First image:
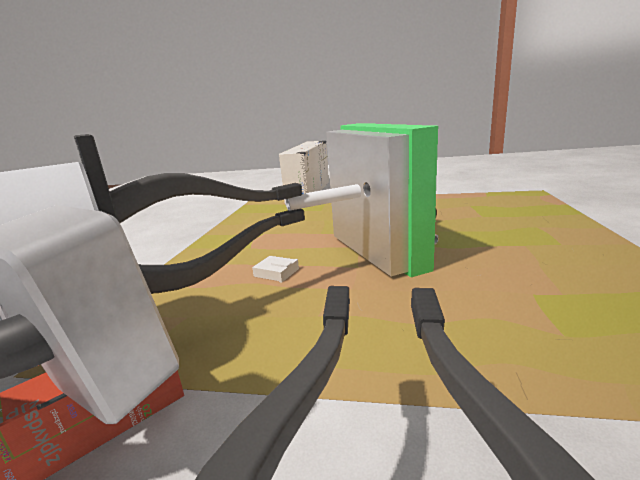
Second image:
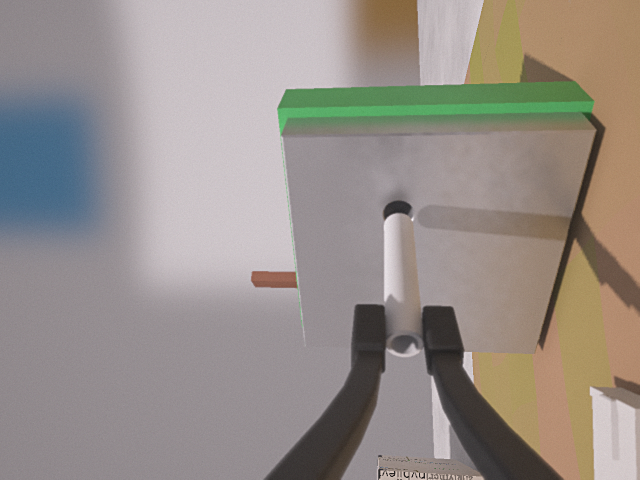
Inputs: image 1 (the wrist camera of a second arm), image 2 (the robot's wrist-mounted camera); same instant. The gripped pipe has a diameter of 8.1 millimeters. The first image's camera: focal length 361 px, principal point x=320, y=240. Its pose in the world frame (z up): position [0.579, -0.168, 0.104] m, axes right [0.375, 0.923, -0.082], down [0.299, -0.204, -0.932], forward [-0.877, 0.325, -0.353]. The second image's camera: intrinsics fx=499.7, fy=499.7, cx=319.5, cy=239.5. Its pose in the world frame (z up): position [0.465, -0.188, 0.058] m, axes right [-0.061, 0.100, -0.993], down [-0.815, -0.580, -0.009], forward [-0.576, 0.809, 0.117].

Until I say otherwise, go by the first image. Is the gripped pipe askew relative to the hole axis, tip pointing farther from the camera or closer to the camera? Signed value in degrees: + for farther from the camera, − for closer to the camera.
0
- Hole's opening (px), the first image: x=366, y=189
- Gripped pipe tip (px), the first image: x=358, y=191
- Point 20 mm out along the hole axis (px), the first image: x=337, y=194
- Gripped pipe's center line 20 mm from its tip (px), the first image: x=328, y=196
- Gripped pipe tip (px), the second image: x=398, y=225
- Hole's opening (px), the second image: x=398, y=214
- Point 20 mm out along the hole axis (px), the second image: x=400, y=255
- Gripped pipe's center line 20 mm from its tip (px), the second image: x=400, y=269
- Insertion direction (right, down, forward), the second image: [0.10, -0.58, 0.81]
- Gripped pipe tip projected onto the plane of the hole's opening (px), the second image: x=398, y=213
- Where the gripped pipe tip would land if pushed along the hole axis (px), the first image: x=366, y=189
